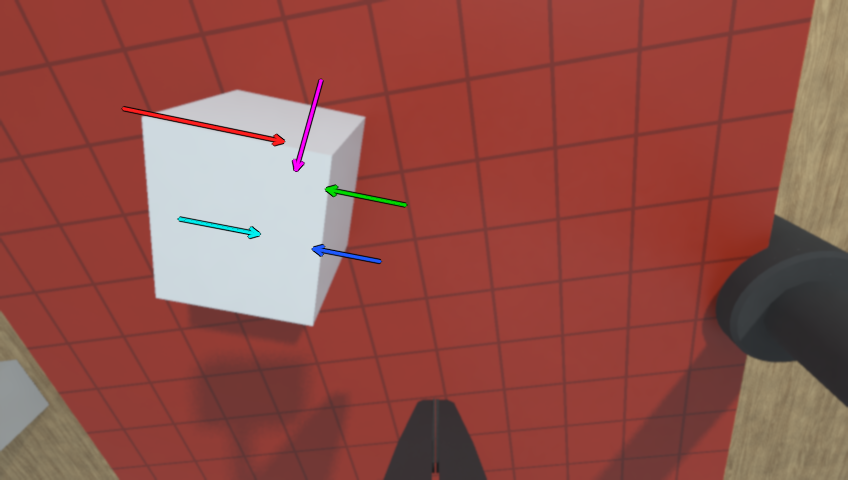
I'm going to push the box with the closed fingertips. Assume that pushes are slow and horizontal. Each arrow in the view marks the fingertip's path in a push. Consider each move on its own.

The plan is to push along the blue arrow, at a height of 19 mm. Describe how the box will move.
It slides, and turns clockwise by about 30° (seen from above).

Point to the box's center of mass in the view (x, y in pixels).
(271, 197)

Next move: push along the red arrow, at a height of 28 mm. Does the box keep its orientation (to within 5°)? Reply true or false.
false
